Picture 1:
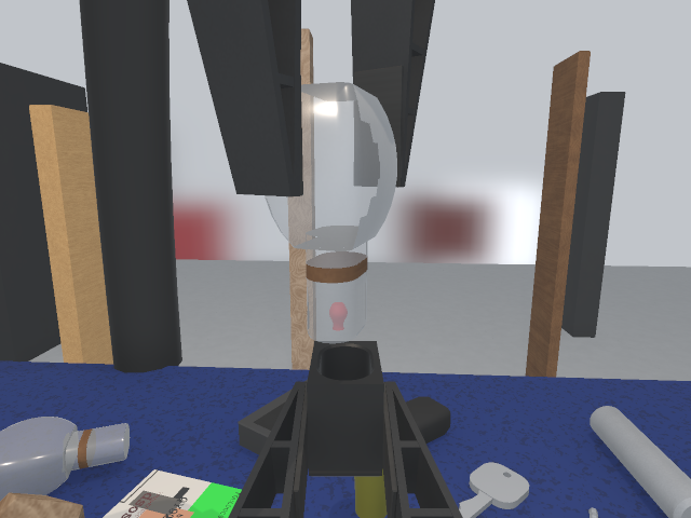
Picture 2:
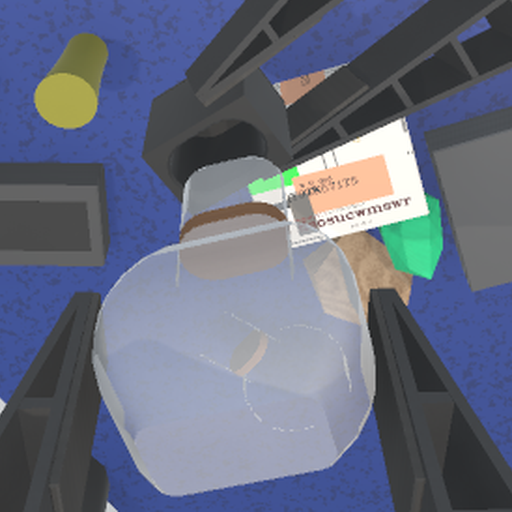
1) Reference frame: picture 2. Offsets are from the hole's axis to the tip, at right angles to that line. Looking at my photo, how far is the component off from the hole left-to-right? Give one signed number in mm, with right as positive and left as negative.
+4 mm

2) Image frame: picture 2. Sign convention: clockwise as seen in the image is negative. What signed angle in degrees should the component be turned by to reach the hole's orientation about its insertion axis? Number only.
19.0

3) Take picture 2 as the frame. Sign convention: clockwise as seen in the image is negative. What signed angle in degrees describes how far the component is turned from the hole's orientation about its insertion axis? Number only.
-19.0

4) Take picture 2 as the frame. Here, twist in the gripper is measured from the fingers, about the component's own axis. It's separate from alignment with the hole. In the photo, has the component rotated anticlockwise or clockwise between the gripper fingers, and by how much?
It has rotated 14.6° anticlockwise between the fingers.

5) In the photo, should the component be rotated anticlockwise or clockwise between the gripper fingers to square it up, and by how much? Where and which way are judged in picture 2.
It should be rotated 14.6° clockwise between the fingers.
